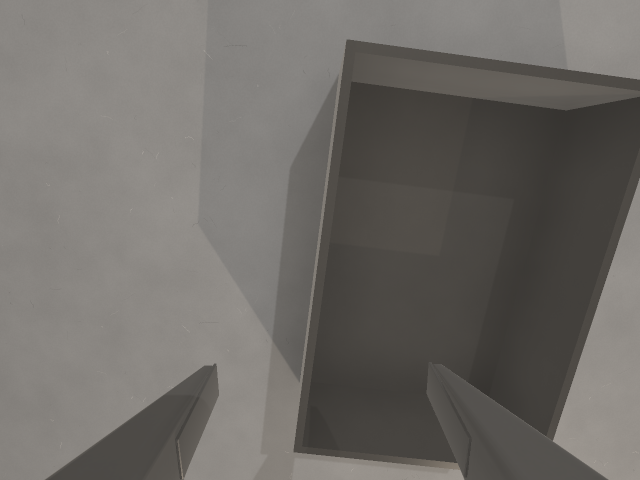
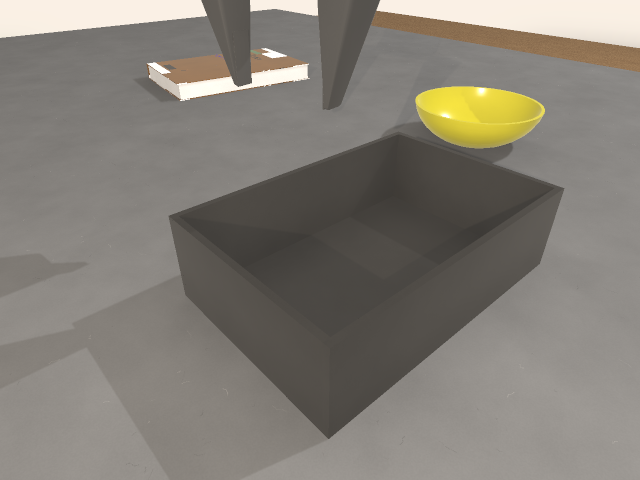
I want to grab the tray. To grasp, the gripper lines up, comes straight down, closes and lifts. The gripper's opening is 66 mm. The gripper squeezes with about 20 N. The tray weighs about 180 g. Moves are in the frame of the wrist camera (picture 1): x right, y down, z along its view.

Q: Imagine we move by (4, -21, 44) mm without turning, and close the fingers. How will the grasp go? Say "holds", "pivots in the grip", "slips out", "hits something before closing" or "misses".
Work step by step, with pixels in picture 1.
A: Open fingertips: (255, 291) and (404, 290)
Their height above the table: 58 mm
Way in: clear.
Between the pads: nothing. They close 2 mm short of it.
Answer: misses

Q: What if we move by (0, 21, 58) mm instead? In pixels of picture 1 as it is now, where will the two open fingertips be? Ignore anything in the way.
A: (252, 374) and (390, 374)

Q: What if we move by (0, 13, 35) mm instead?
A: (242, 376) and (401, 375)
